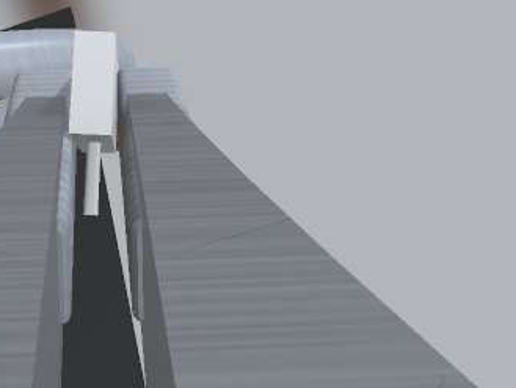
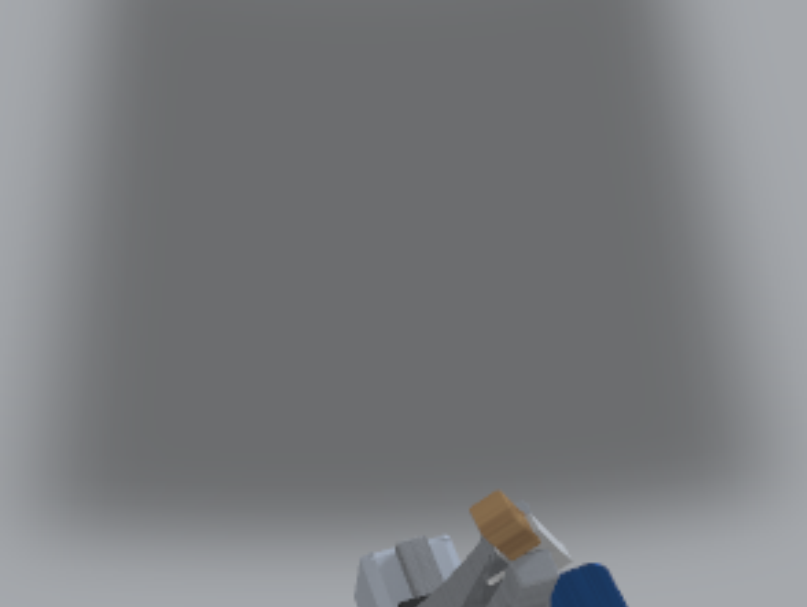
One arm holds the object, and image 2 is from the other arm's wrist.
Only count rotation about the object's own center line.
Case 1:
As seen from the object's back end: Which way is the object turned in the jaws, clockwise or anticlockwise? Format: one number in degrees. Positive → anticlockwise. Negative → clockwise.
-4
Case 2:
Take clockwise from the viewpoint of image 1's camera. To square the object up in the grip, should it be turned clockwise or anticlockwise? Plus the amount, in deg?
Anticlockwise, 4 degrees
